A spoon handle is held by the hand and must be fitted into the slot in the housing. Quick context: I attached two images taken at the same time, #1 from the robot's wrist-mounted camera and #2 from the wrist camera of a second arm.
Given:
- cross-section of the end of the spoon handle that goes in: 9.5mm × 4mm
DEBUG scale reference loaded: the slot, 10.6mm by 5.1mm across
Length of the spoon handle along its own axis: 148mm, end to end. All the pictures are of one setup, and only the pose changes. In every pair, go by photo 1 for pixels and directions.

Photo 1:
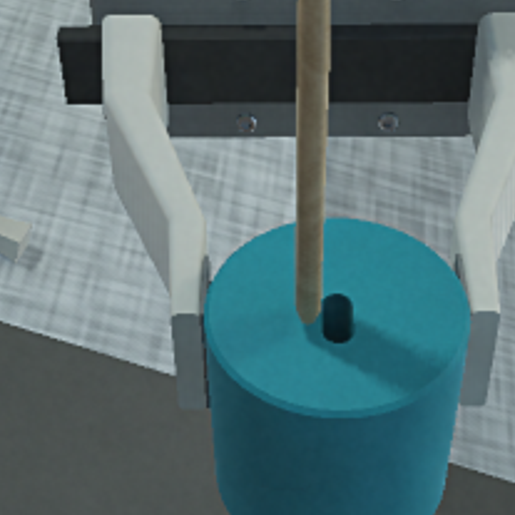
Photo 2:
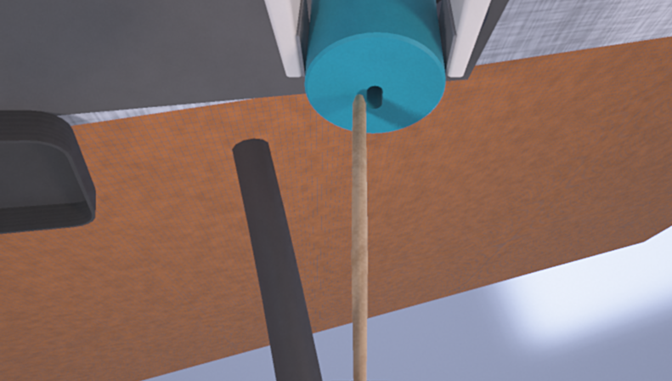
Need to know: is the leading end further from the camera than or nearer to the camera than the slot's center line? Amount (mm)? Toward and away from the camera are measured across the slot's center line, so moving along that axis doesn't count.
0.0 mm
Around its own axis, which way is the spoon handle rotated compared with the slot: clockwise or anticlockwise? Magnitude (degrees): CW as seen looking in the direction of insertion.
0°

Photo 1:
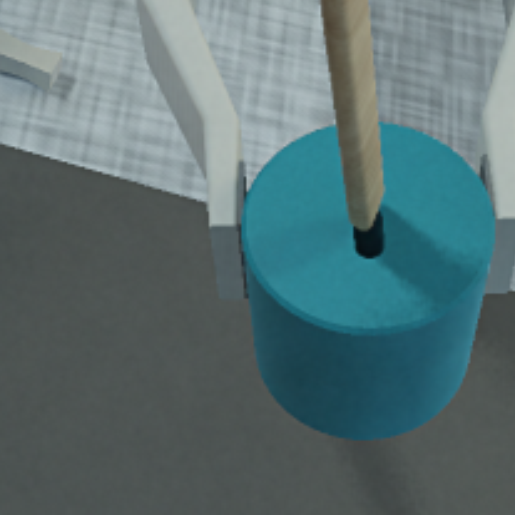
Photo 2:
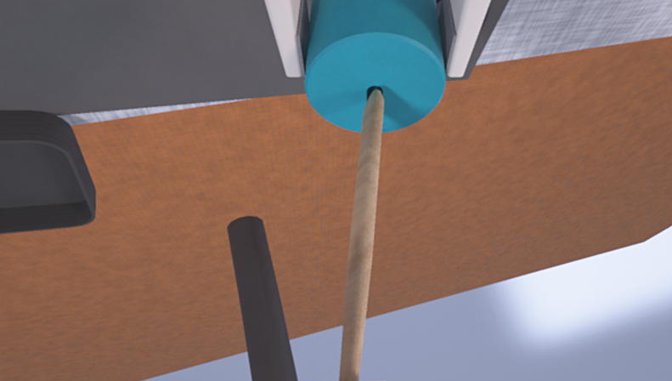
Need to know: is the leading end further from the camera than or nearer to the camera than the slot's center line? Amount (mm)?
2.2 mm further
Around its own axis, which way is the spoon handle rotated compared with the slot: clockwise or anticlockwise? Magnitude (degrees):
23° clockwise

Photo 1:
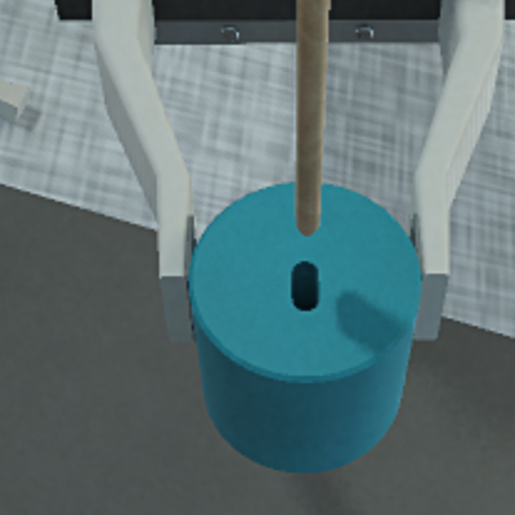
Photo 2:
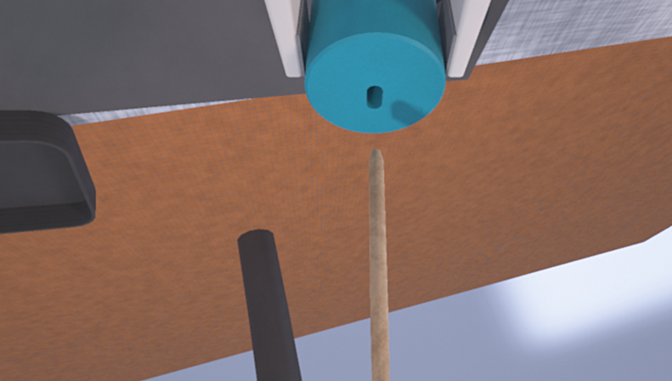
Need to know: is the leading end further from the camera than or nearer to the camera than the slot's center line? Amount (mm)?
0.0 mm
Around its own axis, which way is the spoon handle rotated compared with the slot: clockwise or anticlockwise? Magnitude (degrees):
0°
